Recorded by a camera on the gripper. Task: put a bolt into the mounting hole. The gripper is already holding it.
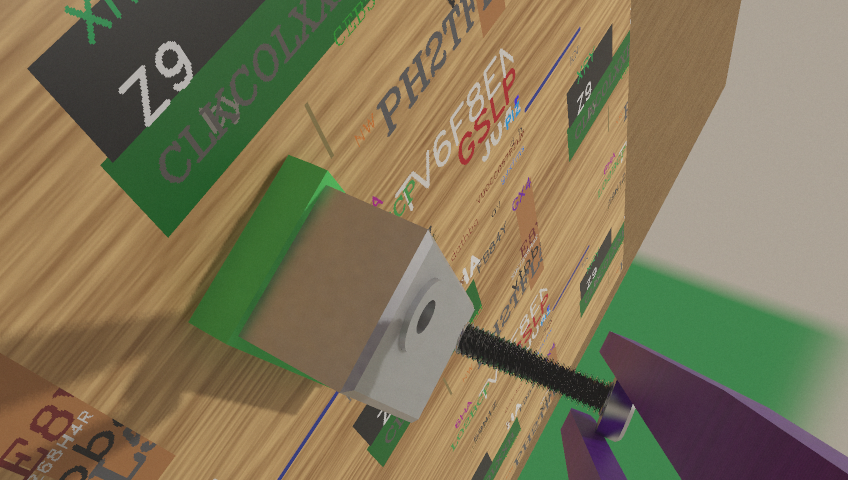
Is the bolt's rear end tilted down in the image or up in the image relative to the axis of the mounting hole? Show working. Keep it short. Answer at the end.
Tip at (461, 337)
30 mm back along its center line: (588, 391)
If it were straight, that would be at (585, 398)
The difference has a component of 7.4 px up in the image
At about 4.69 px/mm, that's 7.4 / 4.69 = 1.6 mm
Its rear end leans asin(1.6 / 30) = 3° that way, so its tip points down in the image
So: up
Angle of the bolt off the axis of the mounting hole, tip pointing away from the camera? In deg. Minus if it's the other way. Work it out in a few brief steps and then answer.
If it were straight, the bolt would be seen about 76° from end-on
It's seen about 80° from end-on
Its rear end leans 80 - 76 = 4° away from the camera, so its tip points toward the camera
So: -4
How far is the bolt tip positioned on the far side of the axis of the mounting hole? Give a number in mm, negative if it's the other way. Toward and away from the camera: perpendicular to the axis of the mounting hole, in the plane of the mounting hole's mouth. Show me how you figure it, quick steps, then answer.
Tip at (461, 337), mounting hole at (426, 316)
Gap along the axis ≈ 12.7 mm
Pushed straight in, it lands at (413, 313)
Its miss has a component of 12.5 px toward the camera
Scale that way ≈ 1.27 px/mm
Offset = 12.5 / 1.27 = 9.8 mm
So: -9.8
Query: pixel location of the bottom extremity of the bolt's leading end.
(454, 352)
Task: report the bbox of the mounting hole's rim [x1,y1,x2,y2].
[416, 300, 435, 333]
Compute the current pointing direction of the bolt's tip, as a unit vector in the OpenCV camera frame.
[-0.90, -0.35, 0.27]
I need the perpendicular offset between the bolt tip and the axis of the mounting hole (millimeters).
9.9 mm
